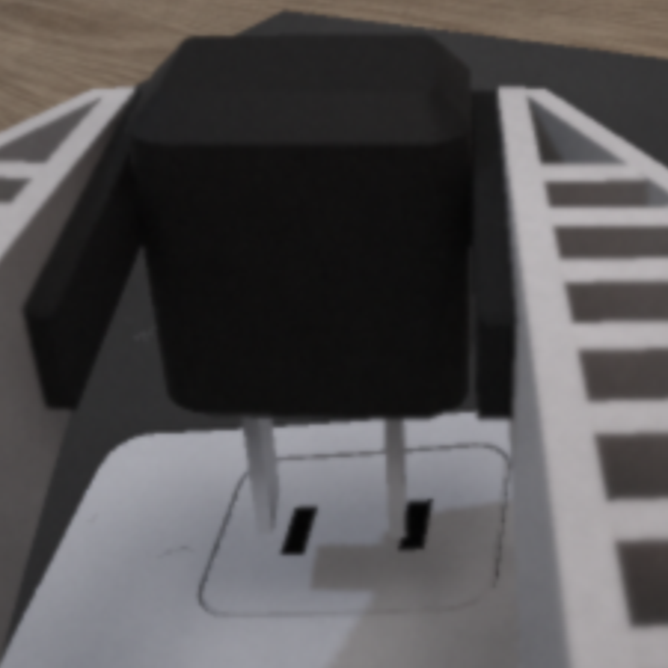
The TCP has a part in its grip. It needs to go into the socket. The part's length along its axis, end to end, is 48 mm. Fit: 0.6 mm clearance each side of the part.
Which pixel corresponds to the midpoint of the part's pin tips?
[333, 515]

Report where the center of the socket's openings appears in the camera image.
[356, 527]

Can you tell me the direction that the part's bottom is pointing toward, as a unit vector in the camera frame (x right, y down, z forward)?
[0.00, 0.90, 0.43]

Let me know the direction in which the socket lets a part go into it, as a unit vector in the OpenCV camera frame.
[0.20, 0.90, 0.39]

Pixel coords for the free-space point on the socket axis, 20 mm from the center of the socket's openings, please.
[305, 378]

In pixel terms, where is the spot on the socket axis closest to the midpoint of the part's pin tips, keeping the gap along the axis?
[341, 484]

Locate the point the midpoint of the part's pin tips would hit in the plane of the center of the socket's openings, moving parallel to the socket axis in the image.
[348, 558]

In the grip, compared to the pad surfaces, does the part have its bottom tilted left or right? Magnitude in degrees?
0 degrees

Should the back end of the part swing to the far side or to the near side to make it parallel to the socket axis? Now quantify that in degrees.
Far side, 6 degrees

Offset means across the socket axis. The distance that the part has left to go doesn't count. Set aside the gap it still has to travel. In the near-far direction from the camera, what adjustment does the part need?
Move it farther from the camera.

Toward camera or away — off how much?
4.2 mm toward the camera.
